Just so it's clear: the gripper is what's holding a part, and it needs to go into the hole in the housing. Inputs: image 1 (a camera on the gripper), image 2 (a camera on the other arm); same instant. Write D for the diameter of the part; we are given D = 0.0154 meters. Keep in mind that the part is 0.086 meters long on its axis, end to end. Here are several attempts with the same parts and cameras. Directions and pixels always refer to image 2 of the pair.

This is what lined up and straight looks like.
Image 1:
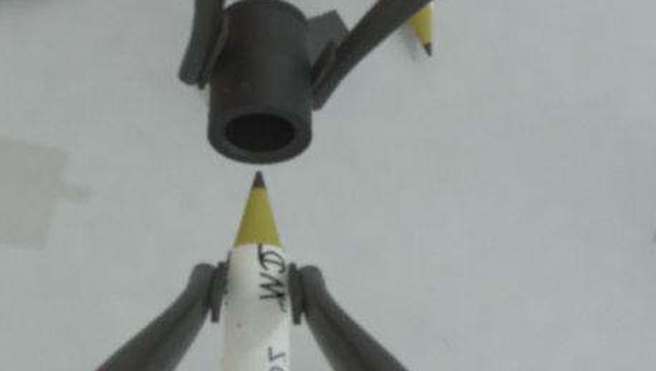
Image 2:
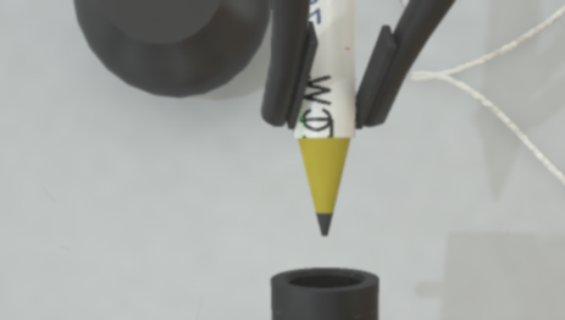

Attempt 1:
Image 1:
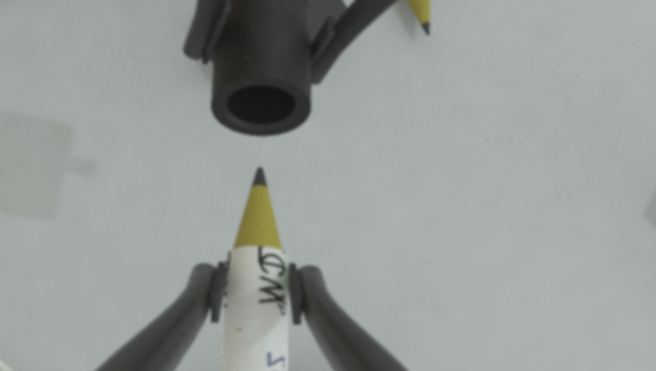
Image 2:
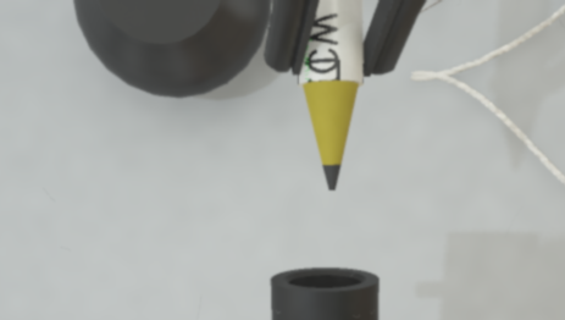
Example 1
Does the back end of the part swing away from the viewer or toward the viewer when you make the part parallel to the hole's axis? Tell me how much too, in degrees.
Toward, 3°
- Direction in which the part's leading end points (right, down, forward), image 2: [0.02, 0.99, 0.17]

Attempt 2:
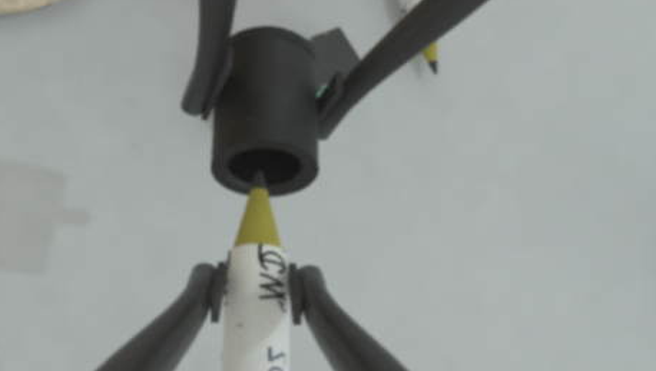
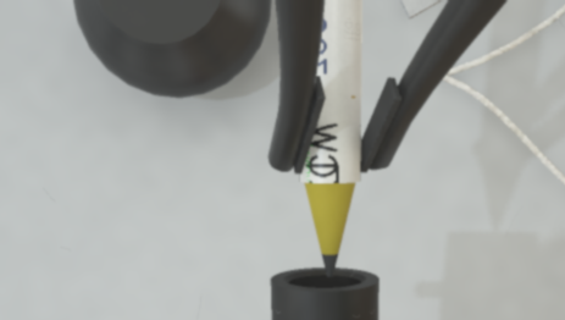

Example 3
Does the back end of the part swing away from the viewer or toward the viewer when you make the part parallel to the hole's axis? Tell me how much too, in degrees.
0°
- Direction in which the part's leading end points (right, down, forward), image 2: [0.00, 0.97, 0.23]

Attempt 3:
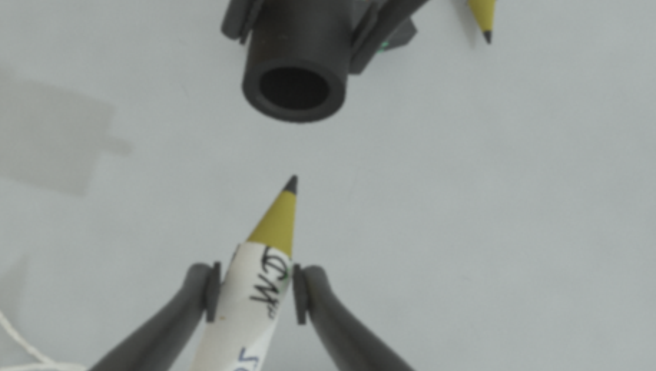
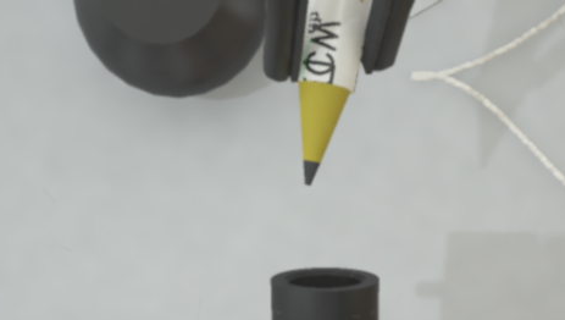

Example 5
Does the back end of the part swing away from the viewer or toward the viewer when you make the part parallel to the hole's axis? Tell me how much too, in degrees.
Toward, 3°
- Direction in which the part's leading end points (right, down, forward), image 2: [-0.17, 0.97, 0.17]
